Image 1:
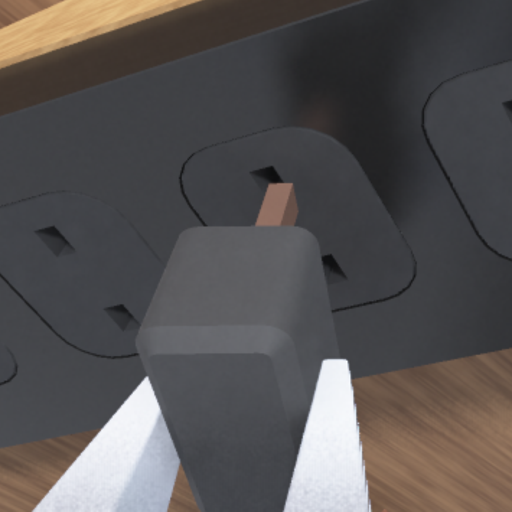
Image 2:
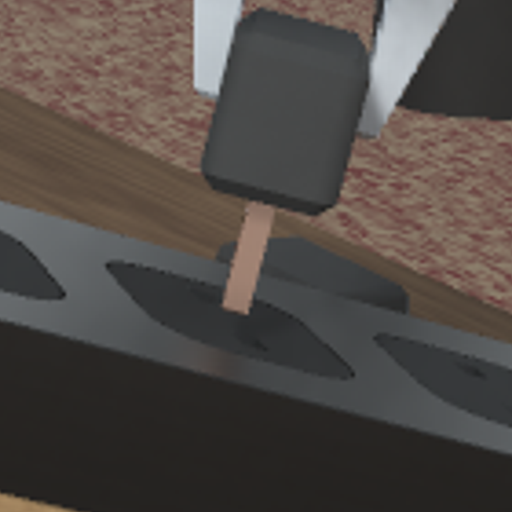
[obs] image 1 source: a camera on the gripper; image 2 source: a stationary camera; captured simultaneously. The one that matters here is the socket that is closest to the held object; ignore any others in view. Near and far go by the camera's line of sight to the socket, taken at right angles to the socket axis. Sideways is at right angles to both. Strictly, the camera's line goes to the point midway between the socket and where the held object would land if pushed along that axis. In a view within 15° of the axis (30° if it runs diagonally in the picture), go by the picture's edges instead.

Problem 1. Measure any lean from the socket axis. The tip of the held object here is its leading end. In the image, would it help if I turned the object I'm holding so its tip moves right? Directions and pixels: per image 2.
No
